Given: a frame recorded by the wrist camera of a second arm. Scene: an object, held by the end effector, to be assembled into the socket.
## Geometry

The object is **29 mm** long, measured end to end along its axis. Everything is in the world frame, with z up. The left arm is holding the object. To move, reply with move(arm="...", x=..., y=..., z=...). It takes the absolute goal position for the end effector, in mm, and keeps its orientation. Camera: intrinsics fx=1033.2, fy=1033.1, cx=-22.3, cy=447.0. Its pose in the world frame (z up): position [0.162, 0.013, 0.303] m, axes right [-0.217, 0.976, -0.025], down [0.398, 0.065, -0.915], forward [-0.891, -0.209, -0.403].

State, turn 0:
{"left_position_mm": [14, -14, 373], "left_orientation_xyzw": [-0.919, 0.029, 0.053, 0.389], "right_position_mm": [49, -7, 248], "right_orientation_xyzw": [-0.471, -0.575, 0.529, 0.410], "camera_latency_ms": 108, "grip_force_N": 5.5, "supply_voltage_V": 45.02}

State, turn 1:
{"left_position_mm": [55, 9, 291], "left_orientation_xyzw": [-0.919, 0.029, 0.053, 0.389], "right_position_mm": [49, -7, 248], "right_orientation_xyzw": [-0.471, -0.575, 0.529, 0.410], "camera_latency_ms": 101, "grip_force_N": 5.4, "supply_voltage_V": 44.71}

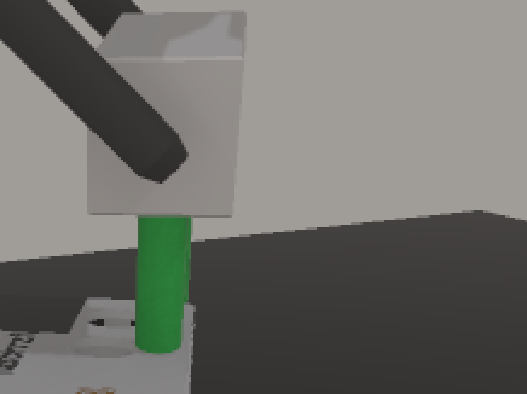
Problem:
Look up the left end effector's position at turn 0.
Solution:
[14, -14, 373]
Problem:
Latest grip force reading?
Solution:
5.4 N
